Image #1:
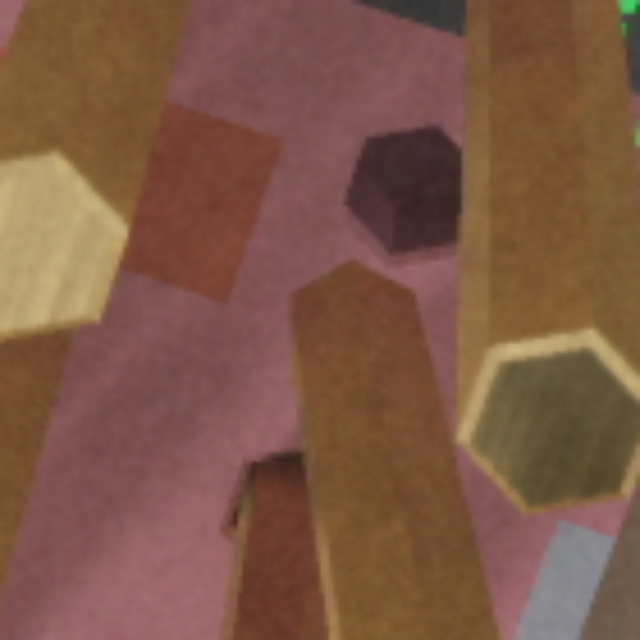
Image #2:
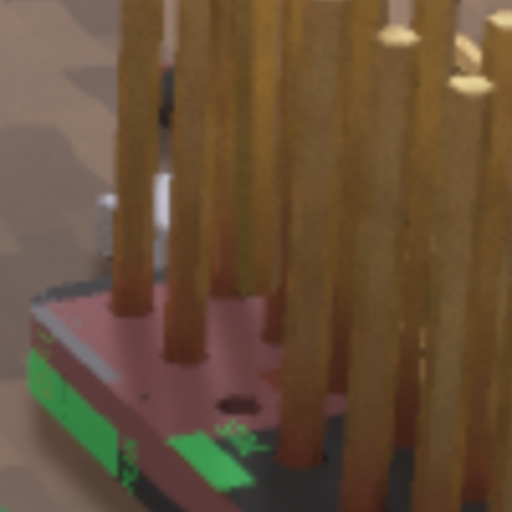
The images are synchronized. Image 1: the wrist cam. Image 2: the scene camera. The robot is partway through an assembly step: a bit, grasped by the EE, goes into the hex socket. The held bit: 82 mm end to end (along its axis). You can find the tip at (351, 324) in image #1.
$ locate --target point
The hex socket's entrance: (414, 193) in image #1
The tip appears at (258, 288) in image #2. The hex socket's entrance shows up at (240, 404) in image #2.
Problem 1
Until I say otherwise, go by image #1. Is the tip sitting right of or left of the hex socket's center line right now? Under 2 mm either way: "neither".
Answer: Left
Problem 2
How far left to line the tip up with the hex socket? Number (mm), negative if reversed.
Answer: -2.6
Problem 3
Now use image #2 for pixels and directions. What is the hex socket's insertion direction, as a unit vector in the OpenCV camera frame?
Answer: [-0.06, 0.91, 0.42]
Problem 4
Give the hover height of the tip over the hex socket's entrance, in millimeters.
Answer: 19.0
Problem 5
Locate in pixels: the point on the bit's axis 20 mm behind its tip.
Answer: (258, 172)
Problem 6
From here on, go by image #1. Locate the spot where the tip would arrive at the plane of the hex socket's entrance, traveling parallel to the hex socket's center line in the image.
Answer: (364, 189)
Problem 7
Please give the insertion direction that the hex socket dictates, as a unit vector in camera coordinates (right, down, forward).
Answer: [0.10, -0.25, 0.96]
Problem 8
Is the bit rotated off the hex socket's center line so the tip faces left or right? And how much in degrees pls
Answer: 6° left
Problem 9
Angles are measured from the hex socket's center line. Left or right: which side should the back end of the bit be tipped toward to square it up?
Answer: Left
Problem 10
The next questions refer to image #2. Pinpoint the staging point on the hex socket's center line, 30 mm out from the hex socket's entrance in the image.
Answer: (249, 226)
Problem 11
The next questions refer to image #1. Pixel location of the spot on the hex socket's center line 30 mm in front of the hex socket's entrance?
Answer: (401, 419)
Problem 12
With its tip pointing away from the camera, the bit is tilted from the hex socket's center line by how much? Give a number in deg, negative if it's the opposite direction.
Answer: +2
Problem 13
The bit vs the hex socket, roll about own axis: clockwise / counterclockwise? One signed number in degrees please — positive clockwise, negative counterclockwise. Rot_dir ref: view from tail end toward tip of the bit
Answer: -19
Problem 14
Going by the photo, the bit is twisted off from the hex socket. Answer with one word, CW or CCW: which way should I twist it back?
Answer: CW
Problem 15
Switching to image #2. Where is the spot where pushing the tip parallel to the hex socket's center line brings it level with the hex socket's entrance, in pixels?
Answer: (252, 399)
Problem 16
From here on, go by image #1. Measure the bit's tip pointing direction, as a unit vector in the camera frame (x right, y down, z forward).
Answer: [0.00, -0.22, 0.97]
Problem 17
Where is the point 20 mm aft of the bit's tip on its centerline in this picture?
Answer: (383, 486)
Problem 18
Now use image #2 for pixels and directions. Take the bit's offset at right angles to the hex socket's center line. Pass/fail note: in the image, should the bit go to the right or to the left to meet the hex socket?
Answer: To the left
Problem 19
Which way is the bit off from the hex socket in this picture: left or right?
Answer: right
